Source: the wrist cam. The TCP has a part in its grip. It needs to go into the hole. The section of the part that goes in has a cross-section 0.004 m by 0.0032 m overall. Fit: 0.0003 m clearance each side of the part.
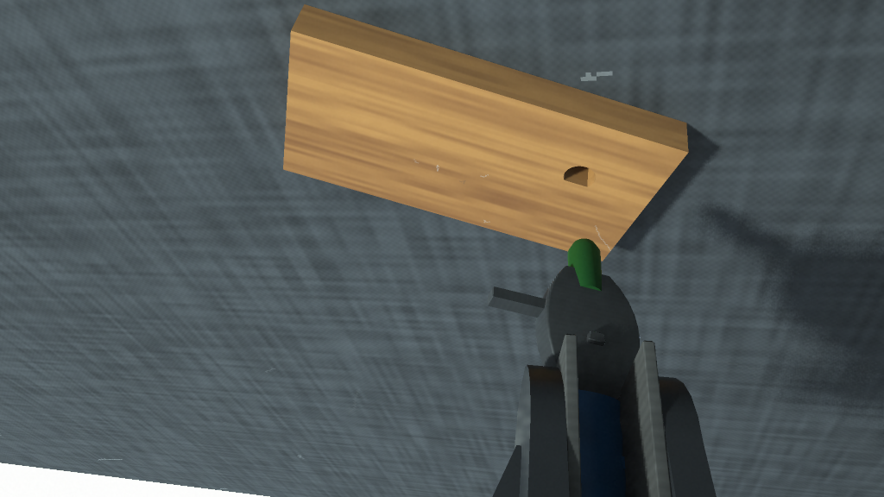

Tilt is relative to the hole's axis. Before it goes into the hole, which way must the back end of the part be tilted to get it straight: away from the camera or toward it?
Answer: The back end must be tilted 2° away from the camera.
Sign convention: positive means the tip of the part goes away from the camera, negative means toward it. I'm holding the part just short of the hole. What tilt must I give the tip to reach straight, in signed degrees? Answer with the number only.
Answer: -2
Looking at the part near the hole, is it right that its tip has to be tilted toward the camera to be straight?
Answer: Yes
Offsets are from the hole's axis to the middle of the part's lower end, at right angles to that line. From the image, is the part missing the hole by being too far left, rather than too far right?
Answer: No
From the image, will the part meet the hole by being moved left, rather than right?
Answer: Yes
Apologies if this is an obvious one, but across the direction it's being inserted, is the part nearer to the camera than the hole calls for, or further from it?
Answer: nearer
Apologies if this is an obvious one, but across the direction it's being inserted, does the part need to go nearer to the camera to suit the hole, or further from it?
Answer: further
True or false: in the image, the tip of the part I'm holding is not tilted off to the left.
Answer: False
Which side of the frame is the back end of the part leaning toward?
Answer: Right
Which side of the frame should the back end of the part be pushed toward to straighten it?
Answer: Left
